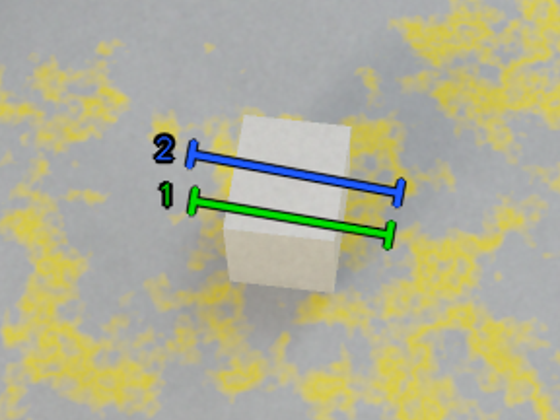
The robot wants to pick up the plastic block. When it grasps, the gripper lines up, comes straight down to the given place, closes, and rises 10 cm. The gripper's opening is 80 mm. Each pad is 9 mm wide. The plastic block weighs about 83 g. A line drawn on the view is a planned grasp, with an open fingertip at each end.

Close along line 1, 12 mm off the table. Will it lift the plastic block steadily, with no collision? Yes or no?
Yes
